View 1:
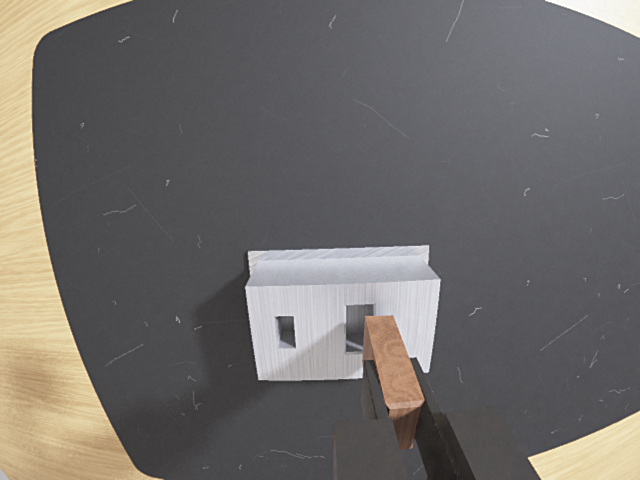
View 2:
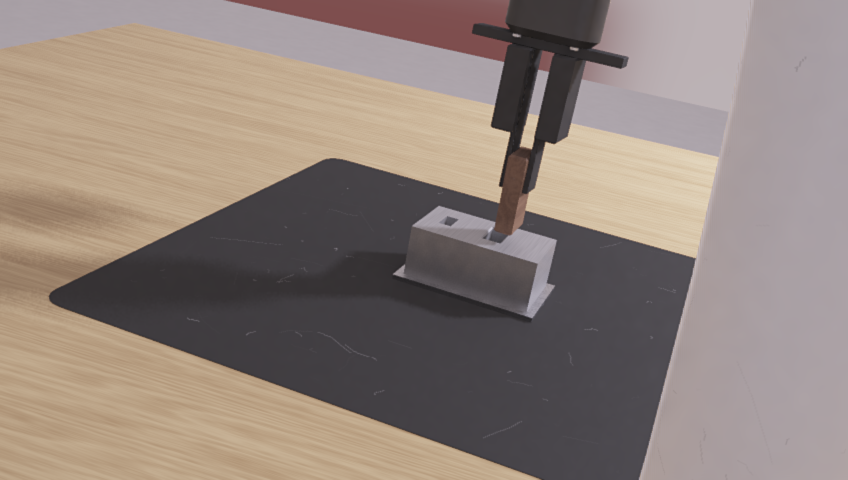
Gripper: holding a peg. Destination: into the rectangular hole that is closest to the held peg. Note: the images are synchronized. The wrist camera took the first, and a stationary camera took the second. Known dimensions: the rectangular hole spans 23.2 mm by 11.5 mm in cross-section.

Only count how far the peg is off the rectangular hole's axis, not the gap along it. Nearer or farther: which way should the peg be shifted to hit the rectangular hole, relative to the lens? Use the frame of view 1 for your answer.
Nearer
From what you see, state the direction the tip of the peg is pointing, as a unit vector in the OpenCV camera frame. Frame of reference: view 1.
[-0.02, -0.32, 0.95]
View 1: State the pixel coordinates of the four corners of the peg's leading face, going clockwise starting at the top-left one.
(367, 317), (389, 316), (385, 356), (364, 357)
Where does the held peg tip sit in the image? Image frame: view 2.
(508, 228)
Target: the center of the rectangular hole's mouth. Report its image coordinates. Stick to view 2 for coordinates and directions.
(496, 235)
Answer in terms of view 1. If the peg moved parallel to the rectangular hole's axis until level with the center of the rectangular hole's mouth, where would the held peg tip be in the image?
(374, 330)
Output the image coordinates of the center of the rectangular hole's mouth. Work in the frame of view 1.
(359, 330)
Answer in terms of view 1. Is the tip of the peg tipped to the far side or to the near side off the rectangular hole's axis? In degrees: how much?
Near side, 3°
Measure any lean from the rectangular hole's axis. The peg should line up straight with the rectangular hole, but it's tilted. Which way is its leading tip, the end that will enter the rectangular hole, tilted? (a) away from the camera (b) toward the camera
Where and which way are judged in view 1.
b
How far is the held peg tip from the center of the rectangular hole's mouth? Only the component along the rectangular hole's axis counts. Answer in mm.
6.4 mm
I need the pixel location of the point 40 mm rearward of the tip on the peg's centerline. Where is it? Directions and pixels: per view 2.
(520, 167)
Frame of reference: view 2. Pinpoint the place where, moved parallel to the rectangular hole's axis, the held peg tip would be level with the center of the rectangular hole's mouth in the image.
(505, 237)
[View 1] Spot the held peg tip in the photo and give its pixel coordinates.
(376, 337)
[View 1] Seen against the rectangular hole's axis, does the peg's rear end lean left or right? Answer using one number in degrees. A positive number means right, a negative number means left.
-1
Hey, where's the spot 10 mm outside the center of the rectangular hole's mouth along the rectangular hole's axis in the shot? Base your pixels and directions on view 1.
(362, 343)
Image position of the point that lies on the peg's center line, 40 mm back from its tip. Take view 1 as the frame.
(395, 408)
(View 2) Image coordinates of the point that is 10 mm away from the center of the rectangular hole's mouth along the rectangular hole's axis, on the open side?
(499, 220)
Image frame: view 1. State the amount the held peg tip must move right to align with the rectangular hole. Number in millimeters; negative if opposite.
-6.1
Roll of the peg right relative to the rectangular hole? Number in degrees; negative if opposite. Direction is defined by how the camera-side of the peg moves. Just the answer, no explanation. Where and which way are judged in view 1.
1
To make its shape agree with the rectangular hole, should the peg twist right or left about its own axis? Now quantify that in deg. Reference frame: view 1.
Left, 1°
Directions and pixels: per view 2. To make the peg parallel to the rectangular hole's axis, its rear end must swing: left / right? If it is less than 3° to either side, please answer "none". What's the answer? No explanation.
none
